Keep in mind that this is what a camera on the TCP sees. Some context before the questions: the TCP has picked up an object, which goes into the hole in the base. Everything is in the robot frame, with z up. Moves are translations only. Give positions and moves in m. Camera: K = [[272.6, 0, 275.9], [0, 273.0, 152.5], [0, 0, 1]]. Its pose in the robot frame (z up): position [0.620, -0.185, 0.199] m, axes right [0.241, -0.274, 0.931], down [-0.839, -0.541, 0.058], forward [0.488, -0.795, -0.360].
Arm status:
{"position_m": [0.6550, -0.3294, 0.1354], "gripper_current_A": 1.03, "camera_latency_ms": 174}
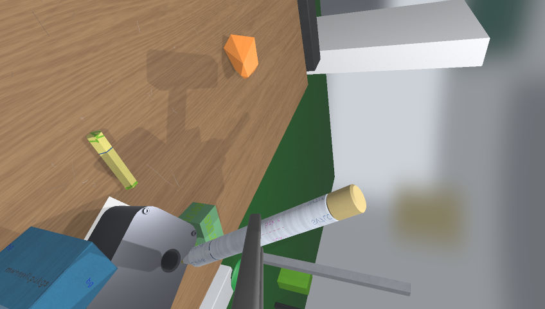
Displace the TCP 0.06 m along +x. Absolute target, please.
[0.7150, -0.3294, 0.1354]
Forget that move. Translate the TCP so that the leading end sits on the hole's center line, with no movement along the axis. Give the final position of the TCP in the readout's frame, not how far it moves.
[0.6544, -0.3289, 0.1353]
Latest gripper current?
1.03 A
